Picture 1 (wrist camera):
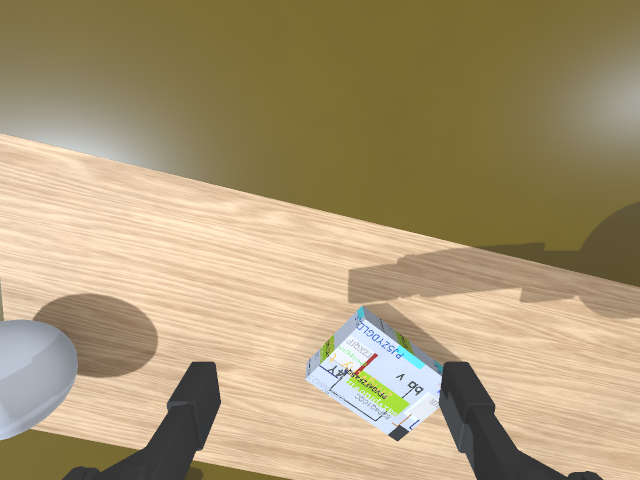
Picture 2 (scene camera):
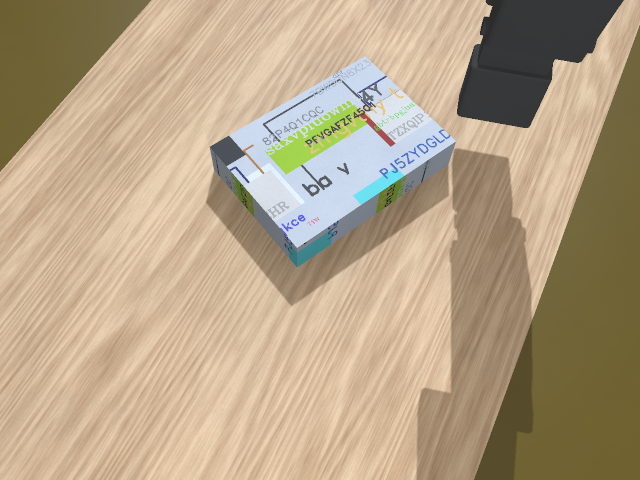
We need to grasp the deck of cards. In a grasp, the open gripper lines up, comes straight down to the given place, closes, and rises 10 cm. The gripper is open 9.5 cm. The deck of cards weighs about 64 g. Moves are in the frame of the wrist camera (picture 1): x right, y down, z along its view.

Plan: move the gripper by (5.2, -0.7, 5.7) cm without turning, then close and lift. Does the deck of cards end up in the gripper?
No
